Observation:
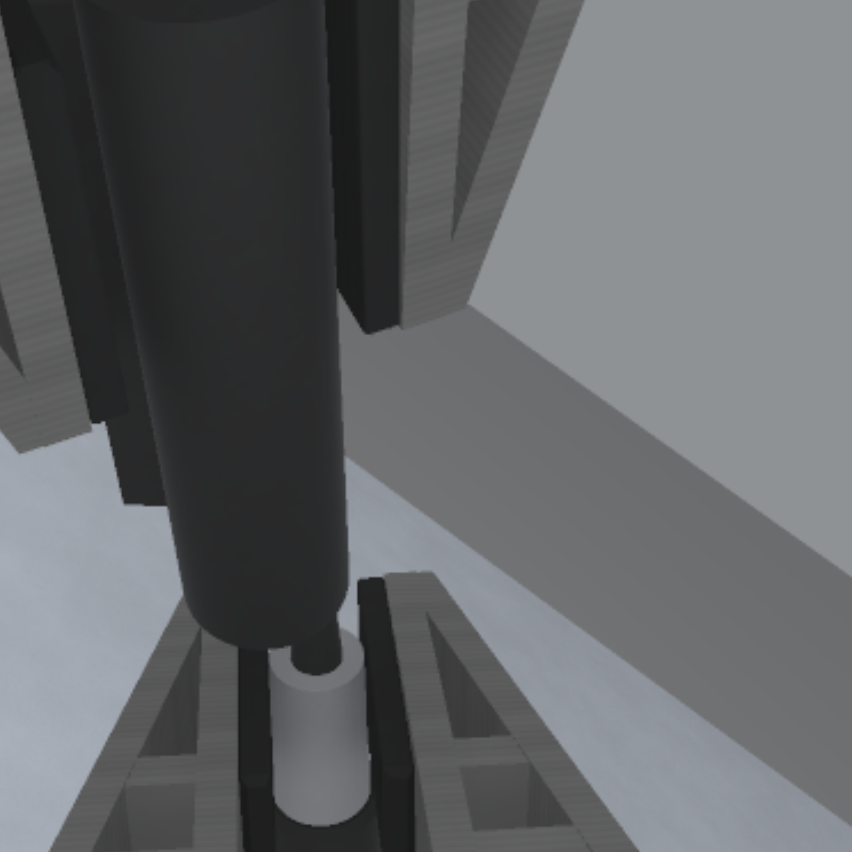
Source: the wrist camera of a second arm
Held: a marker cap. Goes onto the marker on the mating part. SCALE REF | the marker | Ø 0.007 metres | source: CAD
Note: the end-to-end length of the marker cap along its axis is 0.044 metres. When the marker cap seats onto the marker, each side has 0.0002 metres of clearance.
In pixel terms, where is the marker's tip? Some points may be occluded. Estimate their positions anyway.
[313, 559]
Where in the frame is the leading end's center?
[266, 580]
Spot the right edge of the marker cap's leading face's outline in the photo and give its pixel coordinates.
[349, 574]
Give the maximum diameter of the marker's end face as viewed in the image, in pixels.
33
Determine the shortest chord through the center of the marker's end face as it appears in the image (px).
22
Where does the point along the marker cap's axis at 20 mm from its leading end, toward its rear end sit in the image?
[241, 360]
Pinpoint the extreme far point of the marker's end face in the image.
[312, 548]
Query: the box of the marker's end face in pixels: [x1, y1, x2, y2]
[296, 548, 329, 571]
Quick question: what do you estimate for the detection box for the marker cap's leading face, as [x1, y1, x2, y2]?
[183, 512, 349, 652]
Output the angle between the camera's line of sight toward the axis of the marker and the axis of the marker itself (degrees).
49
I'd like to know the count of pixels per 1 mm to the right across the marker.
15.7
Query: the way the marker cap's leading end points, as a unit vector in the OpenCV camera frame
[0.04, 0.69, 0.72]
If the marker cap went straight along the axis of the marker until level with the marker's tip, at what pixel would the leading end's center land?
[267, 595]
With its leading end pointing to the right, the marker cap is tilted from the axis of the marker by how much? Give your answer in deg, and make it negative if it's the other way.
2
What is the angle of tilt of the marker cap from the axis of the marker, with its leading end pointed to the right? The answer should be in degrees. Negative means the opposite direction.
2
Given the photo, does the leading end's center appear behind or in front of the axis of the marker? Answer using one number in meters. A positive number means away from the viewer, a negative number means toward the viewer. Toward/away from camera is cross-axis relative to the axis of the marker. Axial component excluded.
-0.003
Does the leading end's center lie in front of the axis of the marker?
Yes
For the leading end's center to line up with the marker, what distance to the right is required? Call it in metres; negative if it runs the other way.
0.003
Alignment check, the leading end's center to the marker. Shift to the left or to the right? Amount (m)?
0.003 m right
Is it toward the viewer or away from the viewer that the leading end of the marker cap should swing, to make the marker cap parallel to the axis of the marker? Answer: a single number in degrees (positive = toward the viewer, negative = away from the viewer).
14
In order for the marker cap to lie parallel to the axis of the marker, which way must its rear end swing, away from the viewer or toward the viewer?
Away
